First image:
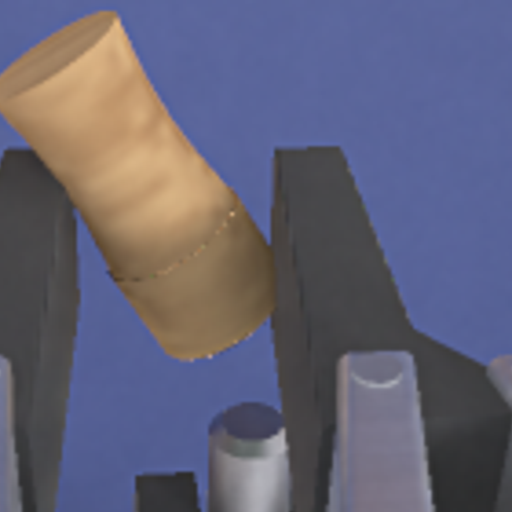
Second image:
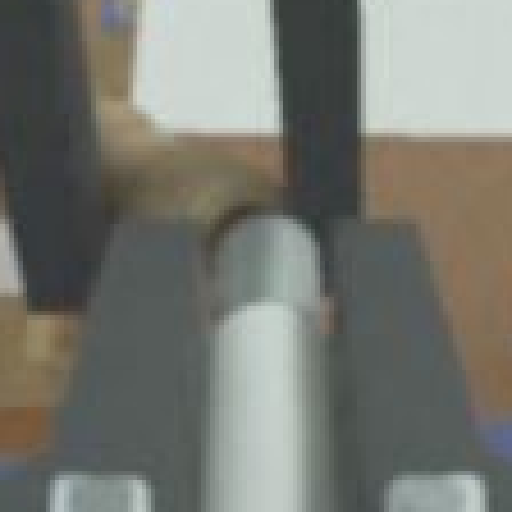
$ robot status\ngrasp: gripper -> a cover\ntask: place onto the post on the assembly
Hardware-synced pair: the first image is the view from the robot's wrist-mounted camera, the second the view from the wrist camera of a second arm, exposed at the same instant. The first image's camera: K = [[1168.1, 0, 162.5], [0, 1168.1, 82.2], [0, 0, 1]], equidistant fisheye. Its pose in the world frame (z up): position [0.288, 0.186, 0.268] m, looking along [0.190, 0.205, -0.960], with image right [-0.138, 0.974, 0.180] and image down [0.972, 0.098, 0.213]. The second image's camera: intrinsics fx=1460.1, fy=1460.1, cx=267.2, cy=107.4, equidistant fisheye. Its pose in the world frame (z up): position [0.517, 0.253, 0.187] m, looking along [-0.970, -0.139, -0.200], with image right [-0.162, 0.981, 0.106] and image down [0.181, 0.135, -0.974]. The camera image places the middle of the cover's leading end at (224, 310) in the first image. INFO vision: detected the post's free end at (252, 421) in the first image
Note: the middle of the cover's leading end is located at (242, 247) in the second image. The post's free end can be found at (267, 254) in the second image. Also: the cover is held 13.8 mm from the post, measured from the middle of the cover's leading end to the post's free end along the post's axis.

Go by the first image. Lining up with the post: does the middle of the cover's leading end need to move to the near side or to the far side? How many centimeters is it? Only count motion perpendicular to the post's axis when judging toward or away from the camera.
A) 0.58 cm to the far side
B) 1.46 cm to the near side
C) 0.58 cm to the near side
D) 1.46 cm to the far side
C

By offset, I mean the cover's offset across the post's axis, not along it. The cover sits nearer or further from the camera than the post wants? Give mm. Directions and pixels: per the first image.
Further, 5.8 mm.

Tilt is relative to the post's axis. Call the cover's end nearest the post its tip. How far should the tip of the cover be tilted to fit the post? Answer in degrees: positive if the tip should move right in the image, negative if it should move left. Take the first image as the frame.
-31°

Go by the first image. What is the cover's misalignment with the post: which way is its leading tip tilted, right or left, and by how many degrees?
Right, 31 degrees

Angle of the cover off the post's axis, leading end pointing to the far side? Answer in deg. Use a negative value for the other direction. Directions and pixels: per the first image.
0

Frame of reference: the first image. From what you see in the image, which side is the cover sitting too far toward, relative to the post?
The left

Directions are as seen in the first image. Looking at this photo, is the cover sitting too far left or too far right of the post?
It's sitting too far left.
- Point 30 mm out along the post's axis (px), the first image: (260, 225)
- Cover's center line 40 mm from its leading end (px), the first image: (53, 59)
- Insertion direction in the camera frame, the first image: [0.01, 0.92, 0.39]
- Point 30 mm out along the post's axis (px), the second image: (267, 149)
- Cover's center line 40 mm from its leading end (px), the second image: (109, 160)
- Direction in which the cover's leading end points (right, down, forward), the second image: [0.51, 0.24, -0.83]
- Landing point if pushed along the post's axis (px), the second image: (240, 302)
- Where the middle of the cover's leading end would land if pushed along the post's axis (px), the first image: (222, 393)

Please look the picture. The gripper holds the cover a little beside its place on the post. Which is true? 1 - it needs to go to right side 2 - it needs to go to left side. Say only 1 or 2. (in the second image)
1
